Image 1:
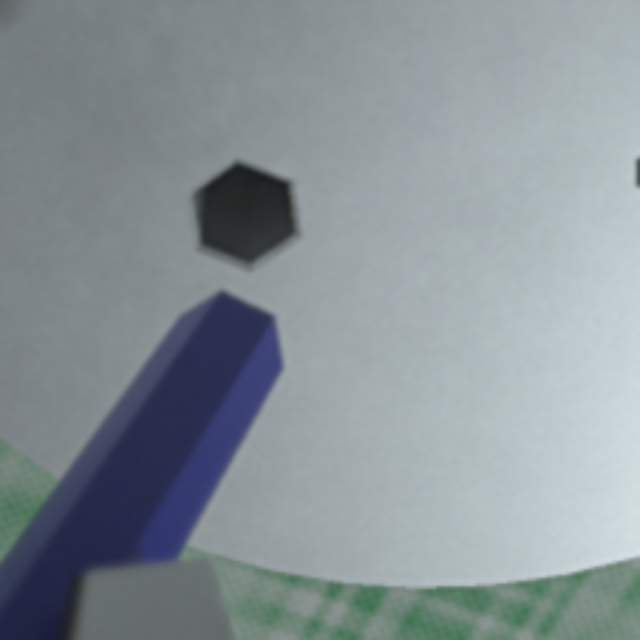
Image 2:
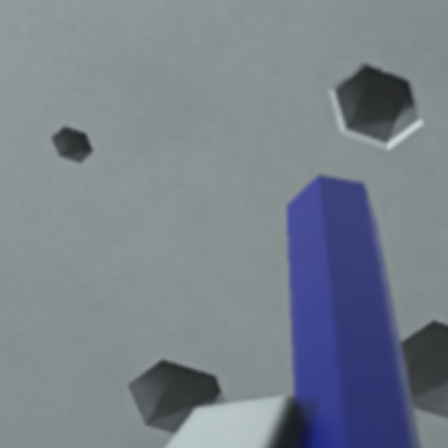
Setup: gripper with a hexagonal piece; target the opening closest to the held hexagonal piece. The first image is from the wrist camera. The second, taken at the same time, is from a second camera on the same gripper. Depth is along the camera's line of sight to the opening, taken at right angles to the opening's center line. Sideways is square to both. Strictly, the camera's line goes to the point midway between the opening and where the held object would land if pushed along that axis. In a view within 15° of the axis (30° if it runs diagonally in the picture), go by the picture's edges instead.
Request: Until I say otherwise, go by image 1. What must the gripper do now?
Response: Swing the hexagonal piece's back end 17° right and 3° toward the camera, pivoting on its tip. Roll it 2° clockwise, as seen from its back end. Move the hexagonal piece 0.6 mm right. Then slide it straight in.
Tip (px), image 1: [231, 341]
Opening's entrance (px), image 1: [244, 216]
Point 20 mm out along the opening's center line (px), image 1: [240, 317]
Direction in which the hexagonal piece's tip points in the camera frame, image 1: [0.31, -0.46, 0.83]
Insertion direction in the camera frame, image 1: [0.02, -0.45, 0.89]
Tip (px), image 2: [332, 213]
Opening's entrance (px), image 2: [376, 106]
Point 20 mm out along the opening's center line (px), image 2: [335, 193]
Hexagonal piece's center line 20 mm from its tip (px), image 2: [345, 326]
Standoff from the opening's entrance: 23.9 mm
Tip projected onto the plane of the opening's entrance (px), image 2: [381, 106]
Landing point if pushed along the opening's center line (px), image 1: [237, 216]

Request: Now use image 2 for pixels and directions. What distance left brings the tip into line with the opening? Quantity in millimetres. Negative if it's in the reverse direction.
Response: 0.5
